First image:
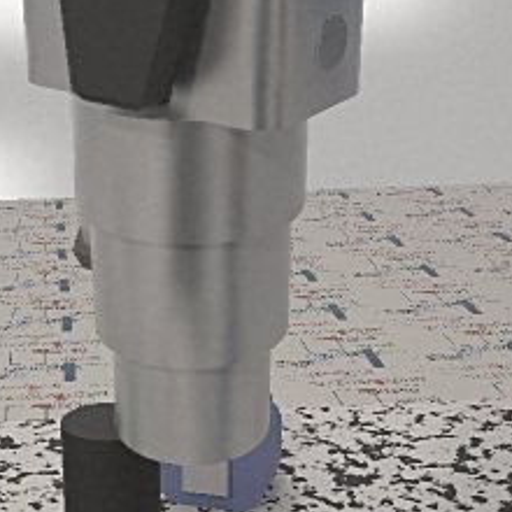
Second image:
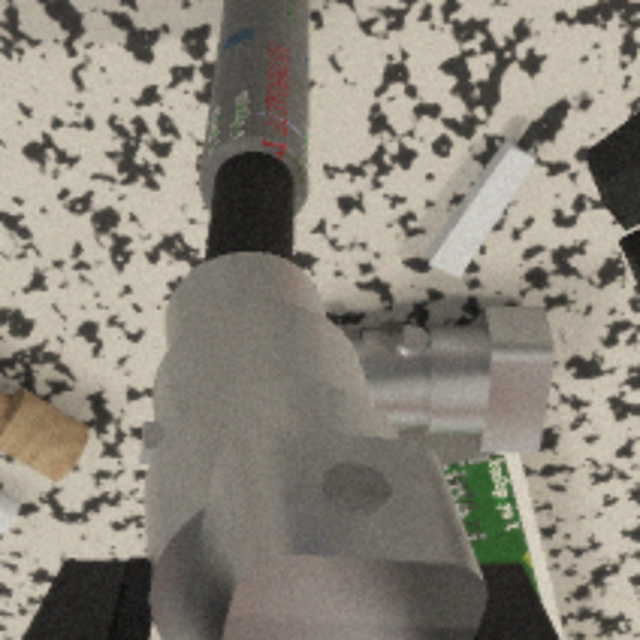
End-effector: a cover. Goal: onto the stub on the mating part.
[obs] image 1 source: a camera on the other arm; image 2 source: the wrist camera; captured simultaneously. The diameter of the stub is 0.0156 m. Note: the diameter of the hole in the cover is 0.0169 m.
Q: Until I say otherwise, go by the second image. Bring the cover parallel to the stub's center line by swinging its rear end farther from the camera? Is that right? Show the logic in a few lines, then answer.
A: Leading end at (244, 319)
50 mm back along its center line: (293, 567)
If it were straight, that would be at (225, 591)
The difference has a component of 23.3 px closer to the camera
At about 6.15 px/mm, that's 23.3 / 6.15 = 3.8 mm
Its rear end leans asin(3.8 / 50) = 4° that way, so its leading end points farther from the camera
Final answer: yes

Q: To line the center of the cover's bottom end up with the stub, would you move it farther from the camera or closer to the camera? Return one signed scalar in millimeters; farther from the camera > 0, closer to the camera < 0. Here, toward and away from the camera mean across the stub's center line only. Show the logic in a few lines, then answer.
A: The second image: leading end at (244, 319), stub at (240, 386)
The first image: leading end at (192, 423), stub at (109, 420)
Let g be the gap along the axis, d the offset away from the second image's camera, and s the offset to the right in the second image
s ≈ -0.1 mm
In the second image it looks -9.7 mm out along the axis: 0.65 g + 0.76 d = -9.7
In the first image it looks -0.8 mm out along the axis: 0.92 g + 0.21 d - 0.32 s = -0.8
Solving: g = 2.5 mm, d = -14.9 mm
Final answer: 14.9

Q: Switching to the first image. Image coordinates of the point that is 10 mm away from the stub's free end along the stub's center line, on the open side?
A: (108, 360)

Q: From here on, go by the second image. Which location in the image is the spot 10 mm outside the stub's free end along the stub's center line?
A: (237, 431)

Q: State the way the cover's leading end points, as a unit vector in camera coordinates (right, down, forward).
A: [-0.15, -0.50, 0.85]

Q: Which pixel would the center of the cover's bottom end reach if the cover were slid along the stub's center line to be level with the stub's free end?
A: (245, 309)

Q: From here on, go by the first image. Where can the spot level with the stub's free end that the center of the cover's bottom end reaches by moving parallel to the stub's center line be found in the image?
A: (192, 437)

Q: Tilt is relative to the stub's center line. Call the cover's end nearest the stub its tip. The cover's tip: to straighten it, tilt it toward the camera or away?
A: Toward, by 9°.

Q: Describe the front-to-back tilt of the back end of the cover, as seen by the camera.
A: Leaning toward the camera
